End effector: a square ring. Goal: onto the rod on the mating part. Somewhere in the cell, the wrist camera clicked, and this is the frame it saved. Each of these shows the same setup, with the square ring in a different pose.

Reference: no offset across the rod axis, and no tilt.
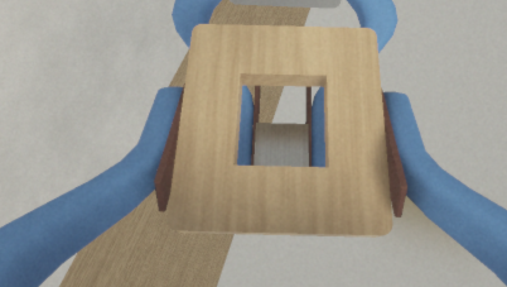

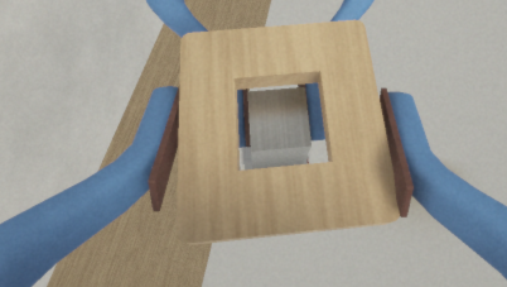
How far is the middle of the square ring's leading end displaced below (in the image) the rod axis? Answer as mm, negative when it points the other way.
+5

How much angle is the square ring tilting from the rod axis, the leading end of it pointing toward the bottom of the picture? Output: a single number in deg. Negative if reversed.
+1

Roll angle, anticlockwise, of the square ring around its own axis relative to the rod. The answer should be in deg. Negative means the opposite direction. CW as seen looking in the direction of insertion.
0

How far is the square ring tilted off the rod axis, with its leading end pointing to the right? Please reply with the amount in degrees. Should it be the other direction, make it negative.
+2

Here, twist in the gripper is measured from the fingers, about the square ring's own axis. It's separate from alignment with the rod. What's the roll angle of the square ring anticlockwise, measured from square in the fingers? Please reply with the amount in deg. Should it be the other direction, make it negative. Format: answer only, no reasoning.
+6

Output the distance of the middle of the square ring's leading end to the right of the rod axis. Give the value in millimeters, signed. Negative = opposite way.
0

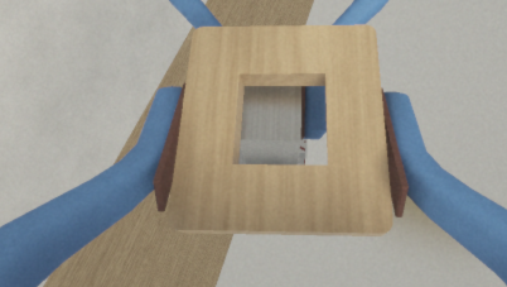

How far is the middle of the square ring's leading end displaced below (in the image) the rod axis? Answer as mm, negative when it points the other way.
+6

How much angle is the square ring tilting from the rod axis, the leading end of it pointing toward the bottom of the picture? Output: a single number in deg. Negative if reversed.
+2

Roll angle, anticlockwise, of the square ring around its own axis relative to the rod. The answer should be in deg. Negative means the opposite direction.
0

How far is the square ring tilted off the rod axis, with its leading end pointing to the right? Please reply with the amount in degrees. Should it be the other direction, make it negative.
+5

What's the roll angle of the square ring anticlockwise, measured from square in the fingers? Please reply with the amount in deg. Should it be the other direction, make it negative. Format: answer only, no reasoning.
0

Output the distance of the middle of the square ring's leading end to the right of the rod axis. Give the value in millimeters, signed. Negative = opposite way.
+3

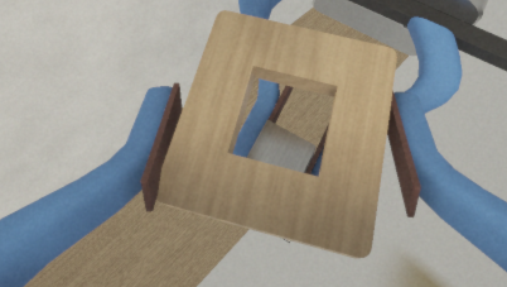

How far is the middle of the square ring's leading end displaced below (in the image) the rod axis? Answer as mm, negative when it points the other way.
-2

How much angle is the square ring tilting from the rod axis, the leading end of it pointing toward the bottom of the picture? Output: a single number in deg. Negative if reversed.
-2

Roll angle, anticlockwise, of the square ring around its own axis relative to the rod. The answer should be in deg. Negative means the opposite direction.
+14

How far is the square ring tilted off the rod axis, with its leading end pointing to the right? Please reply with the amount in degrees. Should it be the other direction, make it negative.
0

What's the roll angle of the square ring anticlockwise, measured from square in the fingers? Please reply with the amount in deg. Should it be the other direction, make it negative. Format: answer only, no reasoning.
-13

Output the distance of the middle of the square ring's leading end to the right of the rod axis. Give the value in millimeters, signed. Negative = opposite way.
+1

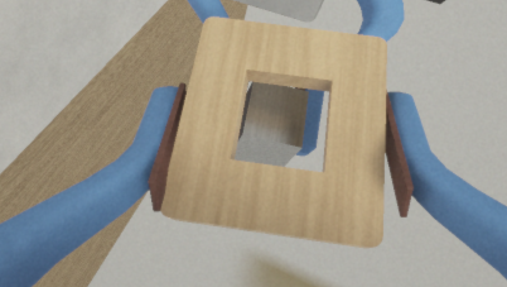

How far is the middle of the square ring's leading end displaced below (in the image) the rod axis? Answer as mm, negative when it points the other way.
+7

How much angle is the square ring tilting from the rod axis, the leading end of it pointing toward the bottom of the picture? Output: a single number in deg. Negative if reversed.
-6

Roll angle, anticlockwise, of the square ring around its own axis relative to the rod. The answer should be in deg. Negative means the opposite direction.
+2

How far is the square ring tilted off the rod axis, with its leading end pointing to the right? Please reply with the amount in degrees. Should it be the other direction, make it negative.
+15

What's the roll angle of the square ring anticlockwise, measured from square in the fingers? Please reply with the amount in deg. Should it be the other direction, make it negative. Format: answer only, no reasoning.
-6

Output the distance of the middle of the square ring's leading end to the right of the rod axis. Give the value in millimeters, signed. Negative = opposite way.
-1

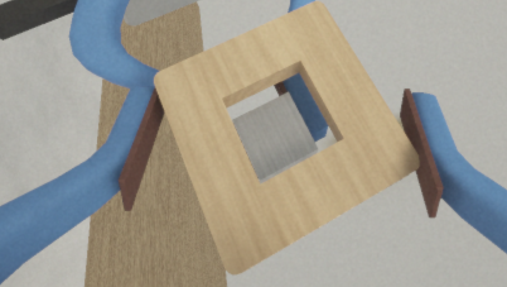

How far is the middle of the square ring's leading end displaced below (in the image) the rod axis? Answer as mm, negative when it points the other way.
-1

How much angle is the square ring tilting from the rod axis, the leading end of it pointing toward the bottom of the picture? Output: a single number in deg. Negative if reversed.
0

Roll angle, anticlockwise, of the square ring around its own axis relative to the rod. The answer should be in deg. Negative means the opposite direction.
0

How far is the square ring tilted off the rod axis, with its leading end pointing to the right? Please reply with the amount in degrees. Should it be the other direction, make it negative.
0

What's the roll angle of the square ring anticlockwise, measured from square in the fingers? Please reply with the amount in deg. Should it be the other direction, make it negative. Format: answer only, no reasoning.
+28

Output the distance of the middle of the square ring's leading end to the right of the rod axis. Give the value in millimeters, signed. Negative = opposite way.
+2

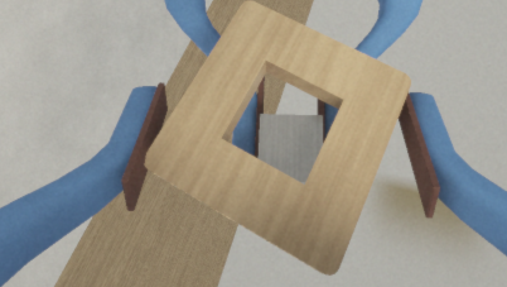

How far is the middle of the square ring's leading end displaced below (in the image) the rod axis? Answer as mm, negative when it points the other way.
-4

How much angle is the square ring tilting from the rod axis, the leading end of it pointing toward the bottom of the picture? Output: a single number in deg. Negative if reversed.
-1

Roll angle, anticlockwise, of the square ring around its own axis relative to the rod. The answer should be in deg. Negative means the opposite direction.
-26

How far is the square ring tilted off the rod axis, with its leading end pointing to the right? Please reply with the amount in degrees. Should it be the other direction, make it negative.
-1

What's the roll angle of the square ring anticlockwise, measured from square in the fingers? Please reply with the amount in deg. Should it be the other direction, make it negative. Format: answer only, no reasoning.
-26

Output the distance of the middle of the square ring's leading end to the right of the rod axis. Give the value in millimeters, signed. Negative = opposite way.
-2

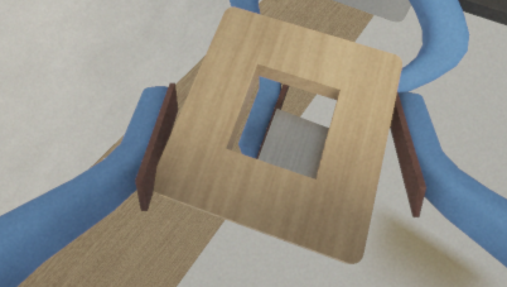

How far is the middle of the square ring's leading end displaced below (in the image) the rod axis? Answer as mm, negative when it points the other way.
-3

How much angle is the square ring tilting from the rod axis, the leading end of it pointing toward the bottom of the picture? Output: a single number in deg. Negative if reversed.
+1

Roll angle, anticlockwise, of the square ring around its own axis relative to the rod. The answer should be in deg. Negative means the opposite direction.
+2

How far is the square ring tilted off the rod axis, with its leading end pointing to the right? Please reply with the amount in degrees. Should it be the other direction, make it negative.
+2

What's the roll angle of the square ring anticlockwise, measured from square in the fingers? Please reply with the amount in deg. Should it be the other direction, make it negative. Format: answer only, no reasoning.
-17

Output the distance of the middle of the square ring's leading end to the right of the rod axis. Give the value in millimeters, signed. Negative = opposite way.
-3
